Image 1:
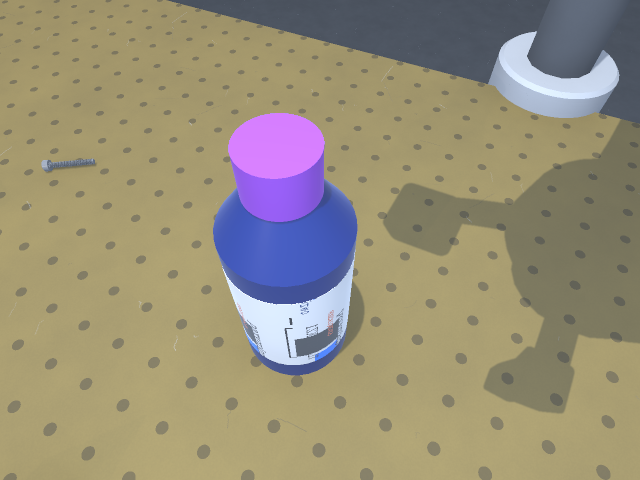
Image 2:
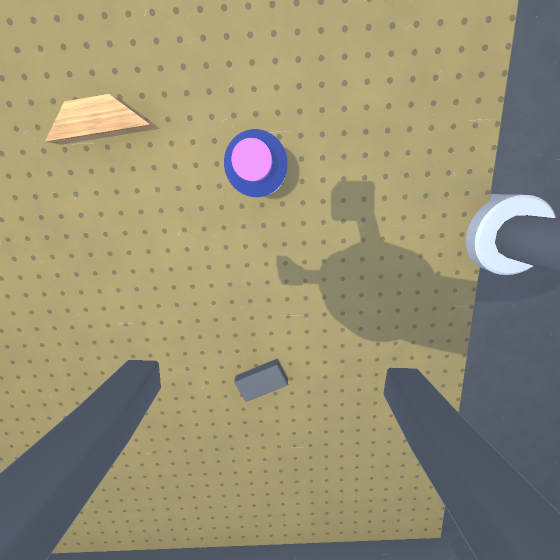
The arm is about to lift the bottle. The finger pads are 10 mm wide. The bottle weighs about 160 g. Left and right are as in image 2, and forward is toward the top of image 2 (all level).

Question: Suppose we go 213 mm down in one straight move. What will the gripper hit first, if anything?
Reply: Nothing
